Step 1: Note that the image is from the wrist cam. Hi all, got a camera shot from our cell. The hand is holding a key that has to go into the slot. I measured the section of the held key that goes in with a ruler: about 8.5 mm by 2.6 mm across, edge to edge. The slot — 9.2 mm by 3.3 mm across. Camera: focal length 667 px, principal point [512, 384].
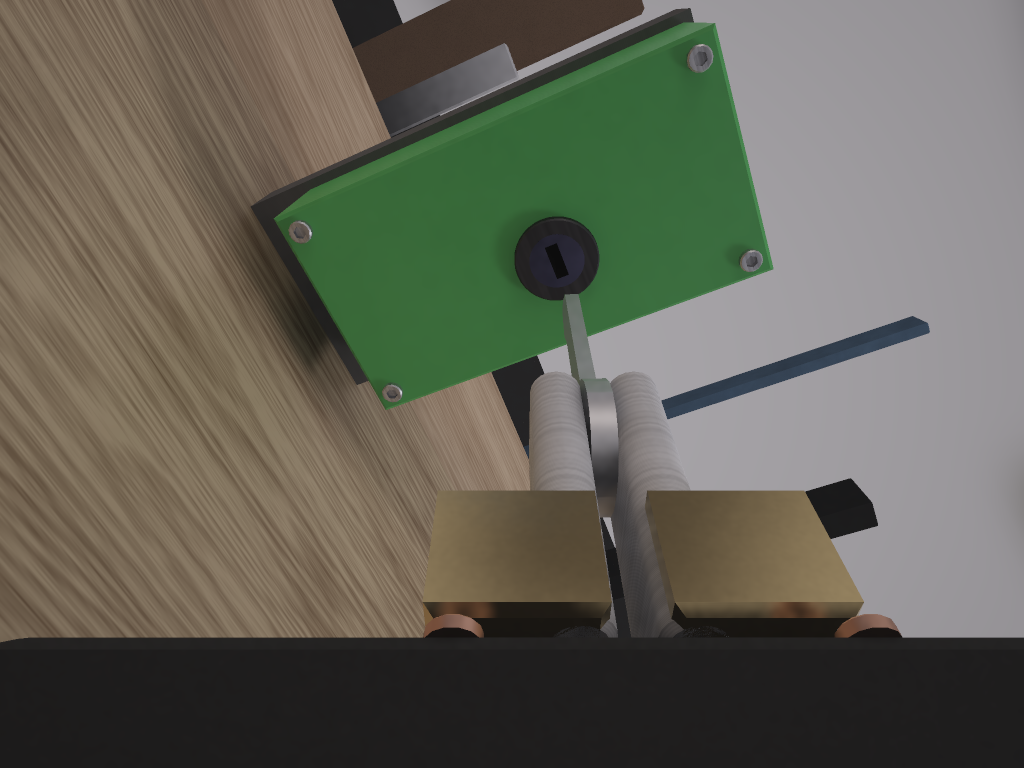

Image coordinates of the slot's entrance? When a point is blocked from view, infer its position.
[556, 261]

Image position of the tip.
[569, 306]

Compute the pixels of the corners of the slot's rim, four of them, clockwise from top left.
[544, 247], [556, 243], [569, 274], [557, 279]

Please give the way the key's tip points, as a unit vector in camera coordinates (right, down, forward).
[-0.02, -0.58, 0.81]

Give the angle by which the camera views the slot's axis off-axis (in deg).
18°

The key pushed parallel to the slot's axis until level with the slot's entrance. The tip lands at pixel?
[558, 240]

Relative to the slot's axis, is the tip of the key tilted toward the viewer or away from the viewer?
Toward

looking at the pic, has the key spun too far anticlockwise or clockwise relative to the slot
clockwise

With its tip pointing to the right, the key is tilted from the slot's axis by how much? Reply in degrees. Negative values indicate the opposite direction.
-1

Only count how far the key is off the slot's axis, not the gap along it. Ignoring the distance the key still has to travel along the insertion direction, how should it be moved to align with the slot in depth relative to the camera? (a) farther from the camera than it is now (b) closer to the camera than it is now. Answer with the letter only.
a

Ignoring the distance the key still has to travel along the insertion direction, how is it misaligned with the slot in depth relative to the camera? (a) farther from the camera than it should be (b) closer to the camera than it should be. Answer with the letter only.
b

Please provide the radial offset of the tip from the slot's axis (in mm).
5.5 mm
